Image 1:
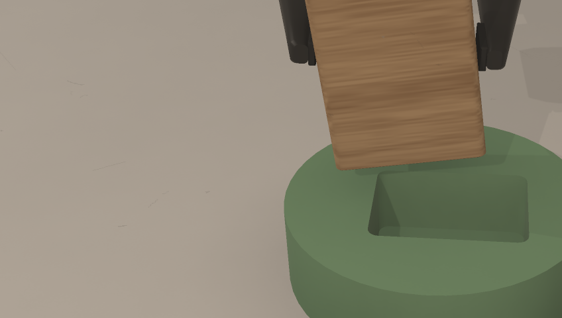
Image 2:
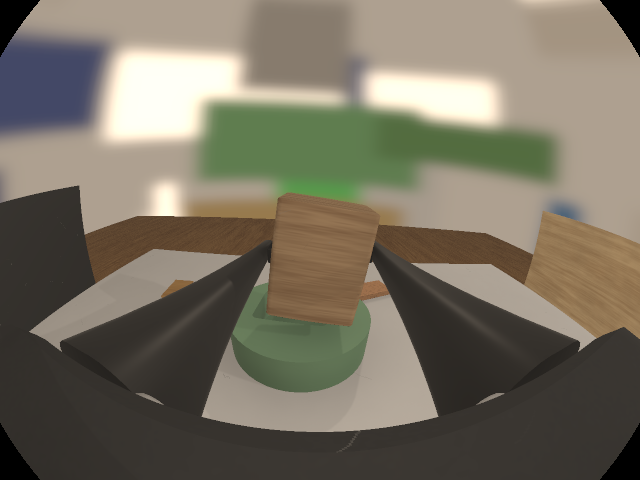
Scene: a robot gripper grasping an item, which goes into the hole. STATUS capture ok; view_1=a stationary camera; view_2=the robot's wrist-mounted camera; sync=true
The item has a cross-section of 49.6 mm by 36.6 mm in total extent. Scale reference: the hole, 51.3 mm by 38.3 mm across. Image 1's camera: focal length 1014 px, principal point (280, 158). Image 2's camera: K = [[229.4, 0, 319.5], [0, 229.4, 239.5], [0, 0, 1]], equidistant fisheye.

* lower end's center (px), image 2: (310, 304)
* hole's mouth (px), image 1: (449, 204)
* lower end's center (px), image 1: (410, 135)
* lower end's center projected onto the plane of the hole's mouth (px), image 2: (309, 323)
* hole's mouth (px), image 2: (292, 307)
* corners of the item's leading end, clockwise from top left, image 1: (341, 116), (480, 101), (486, 156), (335, 171)
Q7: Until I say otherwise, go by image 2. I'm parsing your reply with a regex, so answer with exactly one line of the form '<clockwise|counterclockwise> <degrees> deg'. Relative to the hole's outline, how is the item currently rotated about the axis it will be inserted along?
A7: counterclockwise 4 deg
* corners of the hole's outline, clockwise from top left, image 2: (266, 290), (329, 297), (326, 326), (250, 317)
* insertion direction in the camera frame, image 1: [0.07, 0.84, 0.54]
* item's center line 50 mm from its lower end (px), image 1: (391, 2)
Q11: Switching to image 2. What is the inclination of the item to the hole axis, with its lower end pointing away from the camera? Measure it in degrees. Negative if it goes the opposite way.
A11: 1
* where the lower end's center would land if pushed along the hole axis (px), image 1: (410, 172)
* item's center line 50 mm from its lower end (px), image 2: (324, 226)
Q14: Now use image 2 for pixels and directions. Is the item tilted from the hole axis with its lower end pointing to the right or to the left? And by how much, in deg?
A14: left, 6°
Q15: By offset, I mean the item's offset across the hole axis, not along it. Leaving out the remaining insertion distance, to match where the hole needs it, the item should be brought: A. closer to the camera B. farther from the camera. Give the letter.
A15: B
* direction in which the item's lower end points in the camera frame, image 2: [-0.17, 0.95, 0.28]
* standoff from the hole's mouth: 15 mm
